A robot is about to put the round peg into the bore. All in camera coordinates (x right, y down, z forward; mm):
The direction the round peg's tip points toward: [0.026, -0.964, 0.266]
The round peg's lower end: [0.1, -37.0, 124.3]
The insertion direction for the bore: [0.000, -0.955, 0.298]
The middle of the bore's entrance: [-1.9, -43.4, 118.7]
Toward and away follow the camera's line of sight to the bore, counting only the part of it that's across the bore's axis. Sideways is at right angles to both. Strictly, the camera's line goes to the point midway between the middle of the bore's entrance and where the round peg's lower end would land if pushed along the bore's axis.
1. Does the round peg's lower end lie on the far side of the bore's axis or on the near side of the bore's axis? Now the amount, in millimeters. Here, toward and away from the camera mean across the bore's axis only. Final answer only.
7 mm to the far side

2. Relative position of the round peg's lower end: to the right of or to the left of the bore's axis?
Right

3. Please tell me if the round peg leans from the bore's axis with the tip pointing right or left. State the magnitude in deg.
1° right

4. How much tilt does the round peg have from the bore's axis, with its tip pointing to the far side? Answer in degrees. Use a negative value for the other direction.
-2
